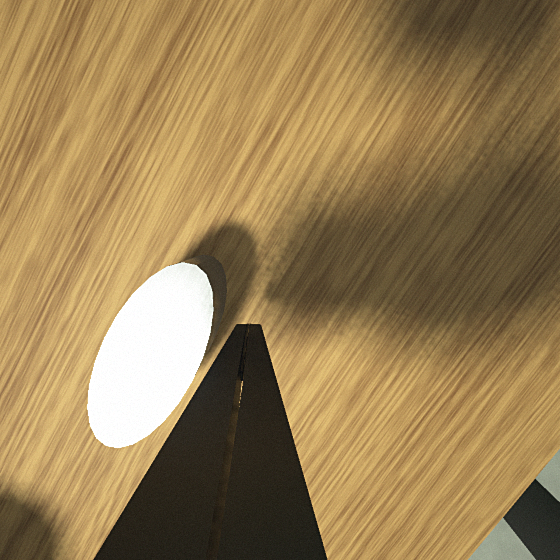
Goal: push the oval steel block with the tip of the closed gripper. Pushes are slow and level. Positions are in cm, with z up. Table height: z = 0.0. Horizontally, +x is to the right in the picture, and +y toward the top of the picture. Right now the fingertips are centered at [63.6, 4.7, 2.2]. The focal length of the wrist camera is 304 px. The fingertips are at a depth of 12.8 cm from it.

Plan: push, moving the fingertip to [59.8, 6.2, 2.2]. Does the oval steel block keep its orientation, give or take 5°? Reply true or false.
false

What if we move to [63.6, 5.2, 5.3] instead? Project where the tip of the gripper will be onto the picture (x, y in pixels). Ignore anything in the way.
[240, 346]

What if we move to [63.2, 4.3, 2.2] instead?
[239, 336]
